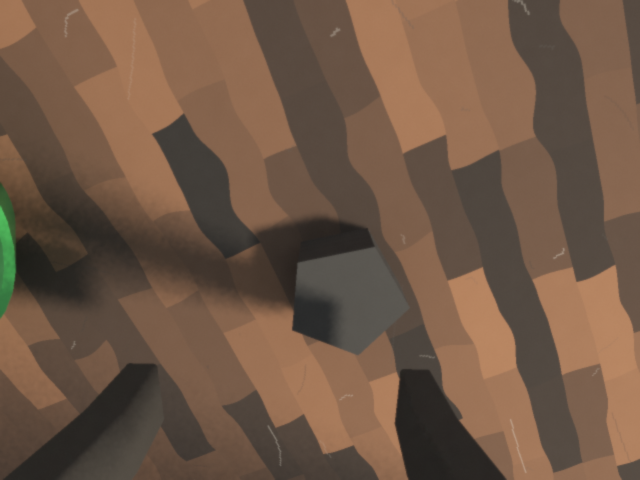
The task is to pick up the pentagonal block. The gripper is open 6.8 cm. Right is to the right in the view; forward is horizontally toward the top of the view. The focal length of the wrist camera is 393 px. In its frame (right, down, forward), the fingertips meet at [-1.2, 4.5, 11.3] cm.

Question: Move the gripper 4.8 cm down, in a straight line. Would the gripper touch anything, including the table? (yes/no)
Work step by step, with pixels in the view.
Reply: Path of the gripper's tip: [279, 395] to [291, 312]
Height above the table: 5.1 cm to 0.3 cm
After 3.1 cm, a finger hits the pentagonal block at [386, 315].
Answer: yes

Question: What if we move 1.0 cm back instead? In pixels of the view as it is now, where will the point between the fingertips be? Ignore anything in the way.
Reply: [280, 423]

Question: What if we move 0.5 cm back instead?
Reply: [279, 410]
